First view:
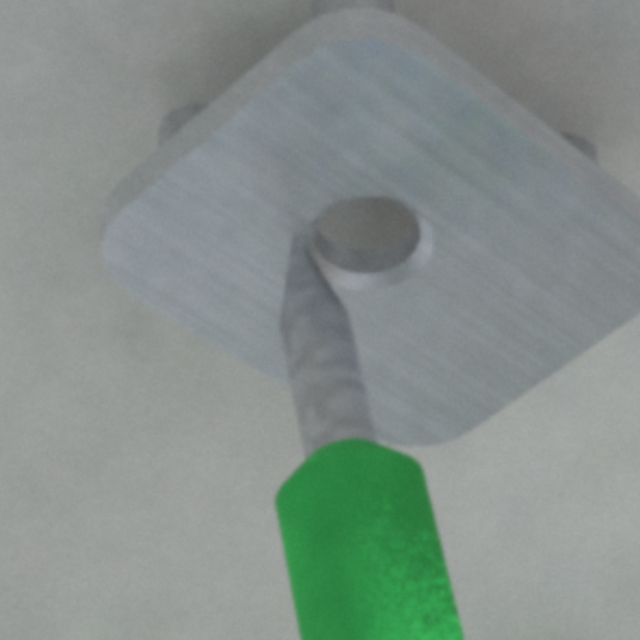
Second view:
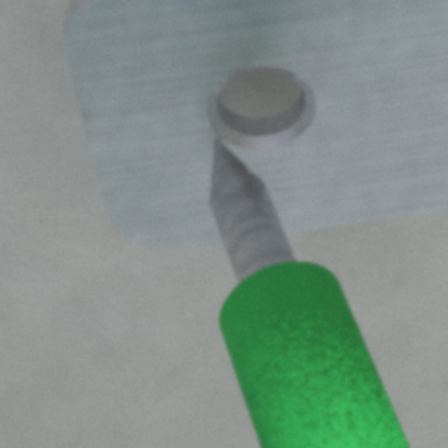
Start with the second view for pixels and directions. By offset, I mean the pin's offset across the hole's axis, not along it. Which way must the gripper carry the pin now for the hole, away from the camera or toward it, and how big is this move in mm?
Toward the camera, 3 mm.
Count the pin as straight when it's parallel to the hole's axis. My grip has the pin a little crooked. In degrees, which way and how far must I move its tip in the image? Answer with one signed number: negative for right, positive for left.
-12°
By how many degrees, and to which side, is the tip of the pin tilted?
12° to the left
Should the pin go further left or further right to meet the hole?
right
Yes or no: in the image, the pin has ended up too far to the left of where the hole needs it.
Yes
